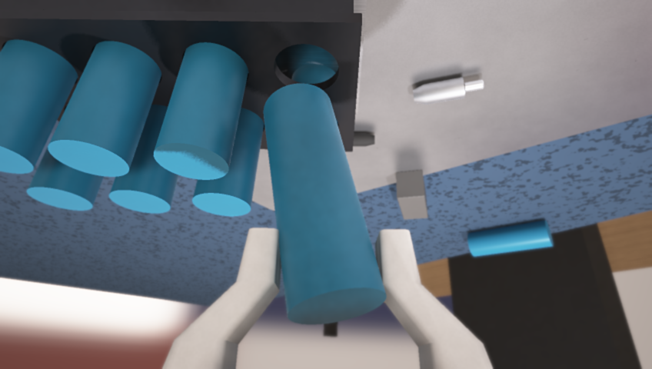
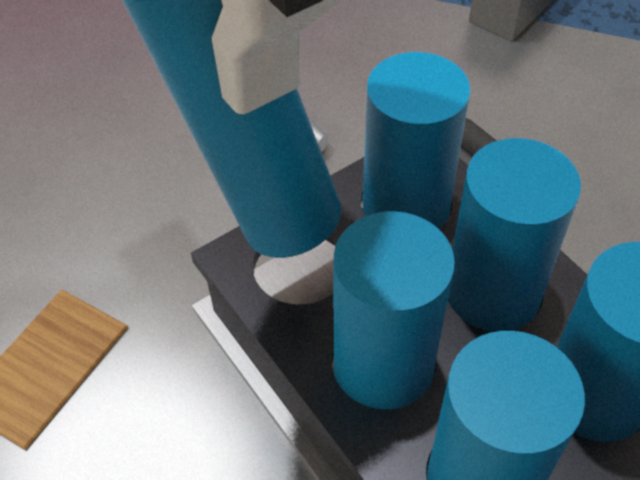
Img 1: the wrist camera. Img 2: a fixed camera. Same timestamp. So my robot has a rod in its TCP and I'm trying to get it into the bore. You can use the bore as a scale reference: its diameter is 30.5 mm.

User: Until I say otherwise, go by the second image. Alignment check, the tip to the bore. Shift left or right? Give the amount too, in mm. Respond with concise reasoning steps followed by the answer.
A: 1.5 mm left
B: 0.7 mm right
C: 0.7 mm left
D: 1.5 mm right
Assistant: Tip at (292, 218), bore at (300, 263)
Gap along the axis ≈ 26.5 mm
Pushed straight in, it lands at (296, 270)
Its miss has a component of 4.8 px left
Scale that way ≈ 3.17 px/mm
Offset = 4.8 / 3.17 = 1.5 mm
So: D
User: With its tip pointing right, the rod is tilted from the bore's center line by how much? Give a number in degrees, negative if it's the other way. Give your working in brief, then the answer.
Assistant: Tip at (292, 218)
50 mm back along its center line: (232, 84)
If it were straight, that would be at (284, 92)
The difference has a component of 51.7 px left
At about 4.09 px/mm, that's 51.7 / 4.09 = 12.6 mm
Its tail end leans asin(12.6 / 50) = 15° that way, so its tip points right
So: +15
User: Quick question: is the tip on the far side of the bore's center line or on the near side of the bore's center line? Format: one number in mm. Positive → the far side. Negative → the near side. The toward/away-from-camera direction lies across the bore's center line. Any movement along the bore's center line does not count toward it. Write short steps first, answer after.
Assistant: The second image: tip at (292, 218), bore at (300, 263)
The first image: tip at (298, 111), bore at (306, 70)
Let g be the gap along the axis, d the offset away from the second image's camera, and s the offset to the right in the second image
s ≈ -1.5 mm
In the second image it looks 13.0 mm out along the axis: 0.57 g + 0.82 d = 13.0
In the first image it looks -1.8 mm across the axis (right is positive): 0.92 d - 0.39 s = -1.8
Solving: g = 26.5 mm, d = -2.6 mm
So: -2.6
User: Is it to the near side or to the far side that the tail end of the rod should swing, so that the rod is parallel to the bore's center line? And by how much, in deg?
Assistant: near side, 7°
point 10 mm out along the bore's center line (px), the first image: (304, 86)
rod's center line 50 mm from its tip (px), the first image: (317, 209)
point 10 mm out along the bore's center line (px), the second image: (299, 244)
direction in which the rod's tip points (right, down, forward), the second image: [0.28, 0.65, 0.71]
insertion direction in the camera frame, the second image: [0.02, 0.59, 0.80]
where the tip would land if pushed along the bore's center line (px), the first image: (302, 65)
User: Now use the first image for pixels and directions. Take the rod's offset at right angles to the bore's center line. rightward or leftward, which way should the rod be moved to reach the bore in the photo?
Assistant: rightward
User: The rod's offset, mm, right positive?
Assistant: -1.8 mm
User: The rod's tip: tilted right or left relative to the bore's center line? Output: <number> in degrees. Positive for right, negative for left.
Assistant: -12
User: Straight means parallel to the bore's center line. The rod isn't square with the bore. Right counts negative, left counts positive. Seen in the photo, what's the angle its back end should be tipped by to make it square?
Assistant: 12°
